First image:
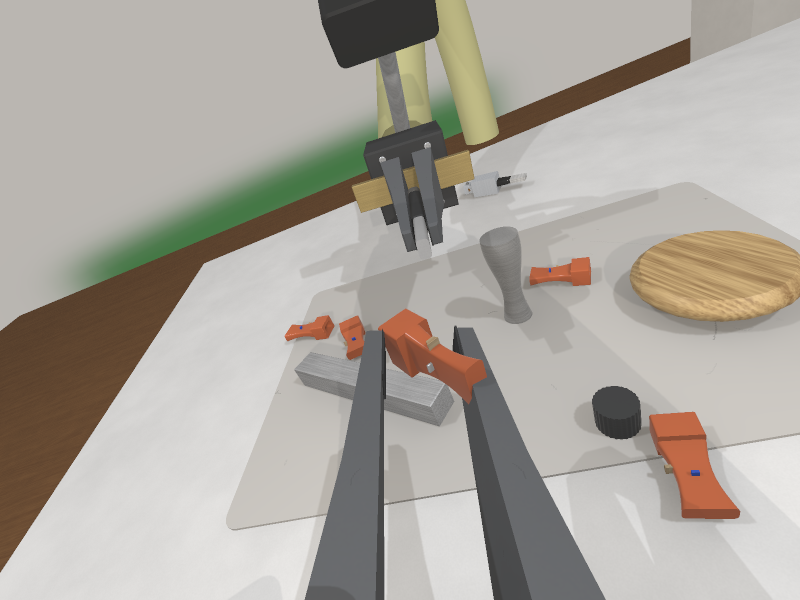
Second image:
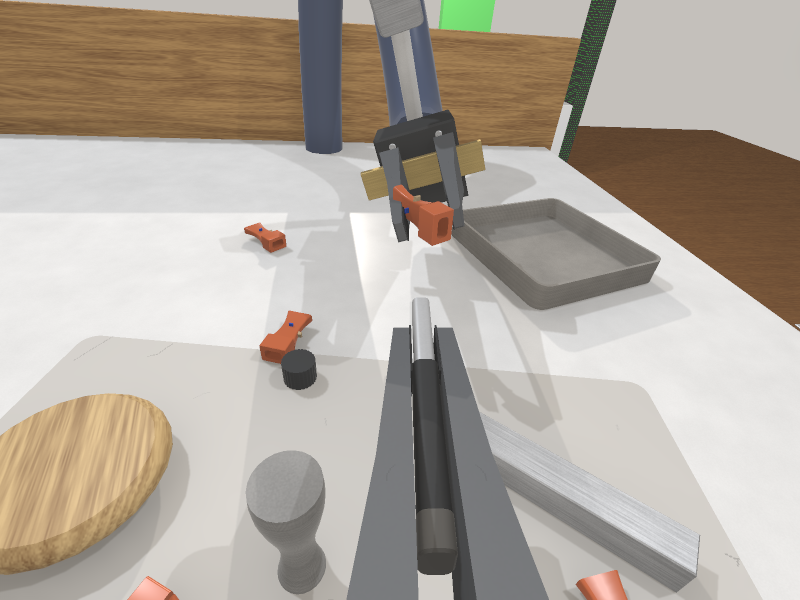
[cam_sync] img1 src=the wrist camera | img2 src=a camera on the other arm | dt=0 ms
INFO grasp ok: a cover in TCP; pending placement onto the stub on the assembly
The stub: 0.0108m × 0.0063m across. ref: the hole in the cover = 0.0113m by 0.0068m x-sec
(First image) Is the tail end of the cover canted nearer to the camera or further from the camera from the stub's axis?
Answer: Nearer
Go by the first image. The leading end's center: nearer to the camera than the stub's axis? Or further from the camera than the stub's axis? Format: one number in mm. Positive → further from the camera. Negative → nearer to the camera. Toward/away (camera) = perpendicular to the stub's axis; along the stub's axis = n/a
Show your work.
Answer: The first image: leading end at [399, 336], stub at [424, 249]
The second image: leading end at [442, 228], stub at [420, 308]
Let g be the gap along the axis, d the offset away from the first image's camera, and s the offset to the right in the first image
s ≈ -13.7 mm
In the first image it looks 28.9 mm out along the axis: 0.42 g + 0.9 d + 0.07 s = 28.9
In the second image it looks 40.1 mm out along the axis: 0.62 g - 0.78 d - 0.08 s = 40.1
Solving: g = 65.9 mm, d = 2.4 mm
Answer: 2.4
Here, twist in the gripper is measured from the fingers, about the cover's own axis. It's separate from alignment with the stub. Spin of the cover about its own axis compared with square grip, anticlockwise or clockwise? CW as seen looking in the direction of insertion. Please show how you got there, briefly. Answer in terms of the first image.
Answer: Across its leading end, its midline runs from [385, 346] to [413, 326]
Square in the fingers, that would run from [383, 341] to [414, 331]
So it's rolled about 20° anticlockwise
Answer: Anticlockwise
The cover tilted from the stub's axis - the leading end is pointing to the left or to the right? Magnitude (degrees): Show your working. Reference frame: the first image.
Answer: Leading end at [399, 336]
30 mm back along its center line: [454, 371]
If it were straight, that would be at [401, 397]
The difference has a component of 55.9 px to the right
At about 3.37 px/mm, that's 55.9 / 3.37 = 16.6 mm
Its tail end leans asin(16.6 / 30) = 34° that way, so its leading end points to the left
Answer: 34° left
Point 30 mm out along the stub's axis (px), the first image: [429, 278]
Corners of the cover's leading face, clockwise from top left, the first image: [376, 327], [406, 307], [419, 344], [392, 364]
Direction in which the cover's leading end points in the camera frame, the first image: [-0.56, -0.28, 0.78]
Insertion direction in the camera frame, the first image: [-0.02, -0.52, 0.85]
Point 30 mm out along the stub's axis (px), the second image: [417, 266]
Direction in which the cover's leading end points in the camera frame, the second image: [0.56, 0.50, -0.65]
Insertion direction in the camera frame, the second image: [0.00, 0.60, -0.80]
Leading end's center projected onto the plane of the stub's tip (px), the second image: [457, 308]
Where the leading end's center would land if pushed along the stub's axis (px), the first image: [396, 256]
